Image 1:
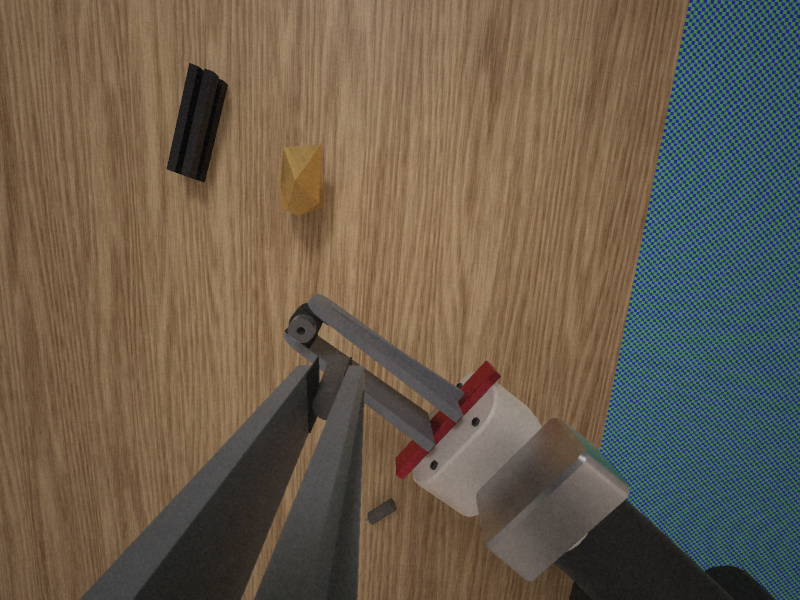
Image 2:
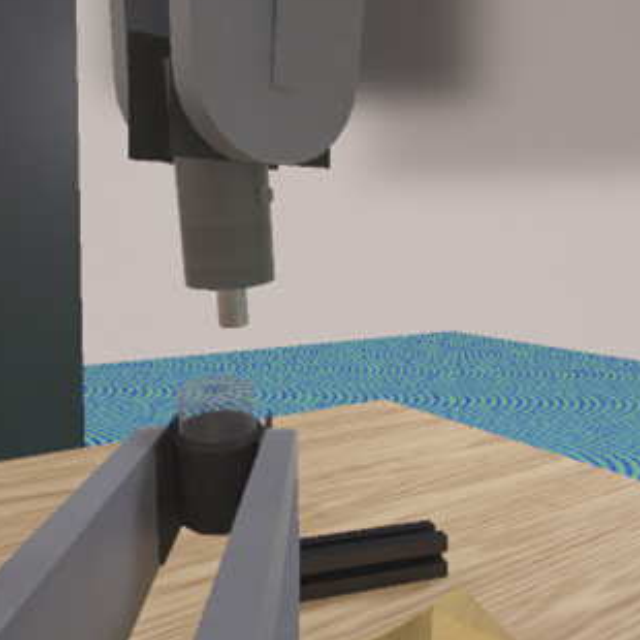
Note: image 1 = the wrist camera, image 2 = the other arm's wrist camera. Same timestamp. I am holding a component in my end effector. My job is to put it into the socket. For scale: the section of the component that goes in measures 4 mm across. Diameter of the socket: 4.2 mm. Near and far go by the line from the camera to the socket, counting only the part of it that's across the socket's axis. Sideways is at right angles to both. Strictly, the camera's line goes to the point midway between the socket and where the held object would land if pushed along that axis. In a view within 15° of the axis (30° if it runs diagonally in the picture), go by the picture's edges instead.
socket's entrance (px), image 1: (300, 331)
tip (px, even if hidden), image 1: (341, 360)
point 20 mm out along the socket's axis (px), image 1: (290, 347)
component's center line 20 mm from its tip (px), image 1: (335, 384)
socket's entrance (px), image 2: (216, 389)
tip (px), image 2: (234, 324)
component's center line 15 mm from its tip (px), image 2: (225, 213)
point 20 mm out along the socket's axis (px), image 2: (210, 276)
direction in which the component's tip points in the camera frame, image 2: [0.04, 0.98, 0.22]
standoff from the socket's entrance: 17.9 mm
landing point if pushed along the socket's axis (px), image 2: (239, 446)
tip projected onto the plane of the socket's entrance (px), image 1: (345, 344)
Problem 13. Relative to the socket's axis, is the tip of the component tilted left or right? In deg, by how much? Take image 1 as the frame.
1 deg right
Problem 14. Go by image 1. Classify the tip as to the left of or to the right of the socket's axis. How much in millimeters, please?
23.0 mm right
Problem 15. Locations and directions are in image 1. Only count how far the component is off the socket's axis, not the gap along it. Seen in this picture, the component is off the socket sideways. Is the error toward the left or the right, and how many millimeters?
Toward the right, 23.0 mm
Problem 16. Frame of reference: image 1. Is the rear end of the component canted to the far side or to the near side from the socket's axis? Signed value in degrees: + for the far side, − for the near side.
2
